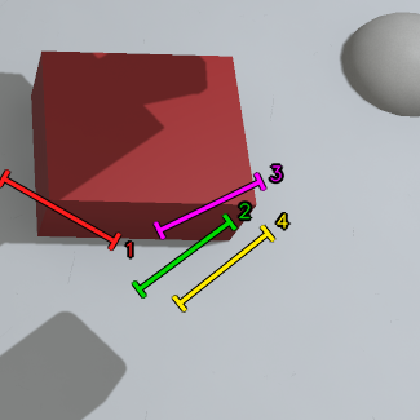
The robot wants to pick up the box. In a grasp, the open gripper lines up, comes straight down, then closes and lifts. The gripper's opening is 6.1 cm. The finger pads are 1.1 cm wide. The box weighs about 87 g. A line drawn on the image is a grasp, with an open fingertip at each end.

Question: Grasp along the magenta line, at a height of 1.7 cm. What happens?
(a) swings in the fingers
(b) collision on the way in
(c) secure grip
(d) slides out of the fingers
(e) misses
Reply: b
